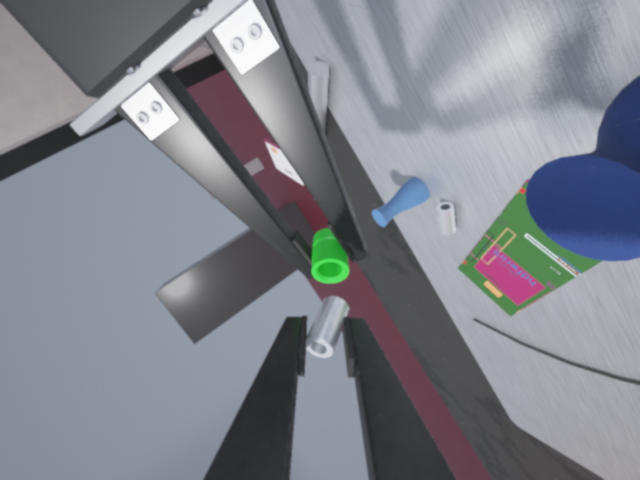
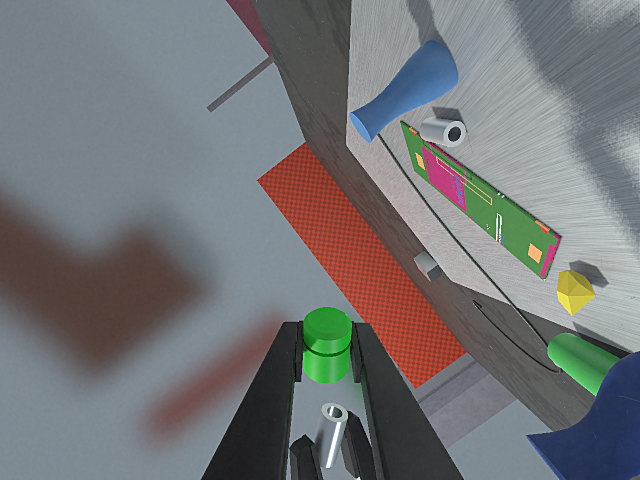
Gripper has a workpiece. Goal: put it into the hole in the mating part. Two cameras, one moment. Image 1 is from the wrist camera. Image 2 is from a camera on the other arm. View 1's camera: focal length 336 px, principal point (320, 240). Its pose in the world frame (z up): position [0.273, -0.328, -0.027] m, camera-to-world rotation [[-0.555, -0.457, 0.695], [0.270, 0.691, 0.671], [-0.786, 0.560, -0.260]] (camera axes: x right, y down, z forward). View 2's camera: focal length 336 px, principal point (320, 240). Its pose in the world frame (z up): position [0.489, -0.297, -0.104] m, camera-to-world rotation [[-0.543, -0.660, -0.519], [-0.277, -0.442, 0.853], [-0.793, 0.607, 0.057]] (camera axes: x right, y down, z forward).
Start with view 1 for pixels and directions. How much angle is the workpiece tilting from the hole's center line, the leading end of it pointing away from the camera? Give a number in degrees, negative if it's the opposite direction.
9

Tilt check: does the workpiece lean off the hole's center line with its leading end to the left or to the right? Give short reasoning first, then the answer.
Leading end at (335, 306)
20 mm back along its center line: (321, 341)
If it were straight, that would be at (336, 348)
The difference has a component of 15.7 px to the left
At about 2.52 px/mm, that's 15.7 / 2.52 = 6.2 mm
Its rear end leans asin(6.2 / 20) = 18° that way, so its leading end points to the right
=> Right

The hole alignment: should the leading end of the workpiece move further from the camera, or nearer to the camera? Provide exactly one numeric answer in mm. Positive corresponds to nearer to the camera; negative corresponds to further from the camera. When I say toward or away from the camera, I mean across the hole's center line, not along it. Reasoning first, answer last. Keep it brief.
View 1: leading end at (335, 306), hole at (330, 271)
View 2: leading end at (334, 412), hole at (325, 364)
Let g be the gap along the axis, d the offset away from view 1's camera, and s the offset to the right in view 1
s ≈ 2.2 mm
In view 1 it looks 15.2 mm out along the axis: 0.76 g + 0.65 d - 0.01 s = 15.2
In view 2 it looks 19.2 mm out along the axis: 0.68 g - 0.62 d - 0.39 s = 19.2
Solving: g = 24.6 mm, d = -5.4 mm
=> -5.4

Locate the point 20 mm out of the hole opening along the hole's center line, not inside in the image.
(330, 304)

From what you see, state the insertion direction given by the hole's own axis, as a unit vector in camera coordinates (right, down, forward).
[0.01, -0.70, 0.72]

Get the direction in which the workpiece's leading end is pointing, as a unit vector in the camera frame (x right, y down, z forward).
[0.33, -0.56, 0.76]

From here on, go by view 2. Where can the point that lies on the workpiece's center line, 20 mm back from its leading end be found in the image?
(324, 451)

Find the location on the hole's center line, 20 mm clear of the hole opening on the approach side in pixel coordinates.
(324, 397)

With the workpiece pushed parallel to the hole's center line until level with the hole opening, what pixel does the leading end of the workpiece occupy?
(337, 372)

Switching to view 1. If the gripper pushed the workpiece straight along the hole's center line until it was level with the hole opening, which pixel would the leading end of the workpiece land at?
(334, 264)

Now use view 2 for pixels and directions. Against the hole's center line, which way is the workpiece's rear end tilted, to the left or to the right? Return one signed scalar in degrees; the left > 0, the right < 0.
10

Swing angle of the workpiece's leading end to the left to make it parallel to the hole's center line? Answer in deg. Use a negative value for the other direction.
10
